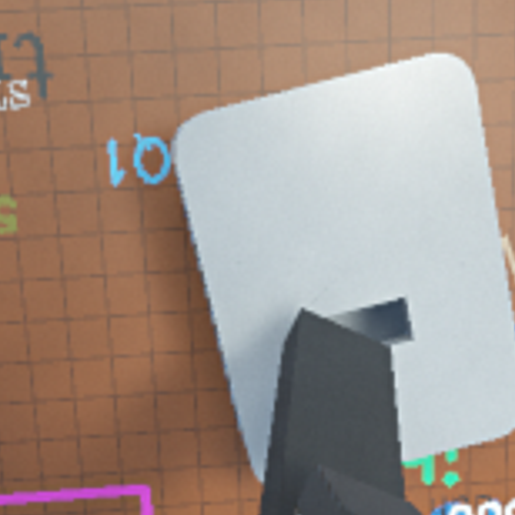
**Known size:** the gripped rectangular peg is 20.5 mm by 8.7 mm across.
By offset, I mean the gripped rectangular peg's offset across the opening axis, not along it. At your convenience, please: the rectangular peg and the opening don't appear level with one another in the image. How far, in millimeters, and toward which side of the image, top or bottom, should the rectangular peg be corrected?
Toward the top, 1.2 mm

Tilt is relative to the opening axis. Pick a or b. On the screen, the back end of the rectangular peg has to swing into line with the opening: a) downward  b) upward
b

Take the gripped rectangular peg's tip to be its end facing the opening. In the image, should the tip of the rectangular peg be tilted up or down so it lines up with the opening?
down

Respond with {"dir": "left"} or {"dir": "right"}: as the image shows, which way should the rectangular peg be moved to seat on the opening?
{"dir": "right"}

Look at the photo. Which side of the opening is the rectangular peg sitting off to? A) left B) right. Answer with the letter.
A

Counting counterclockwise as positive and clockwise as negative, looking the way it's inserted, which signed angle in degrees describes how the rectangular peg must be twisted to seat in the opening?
37°

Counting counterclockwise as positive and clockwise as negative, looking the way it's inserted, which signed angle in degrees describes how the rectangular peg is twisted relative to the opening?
-37°

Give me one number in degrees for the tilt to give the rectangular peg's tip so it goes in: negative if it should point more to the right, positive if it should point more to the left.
+10°

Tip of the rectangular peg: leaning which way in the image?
Right

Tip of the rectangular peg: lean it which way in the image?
Left
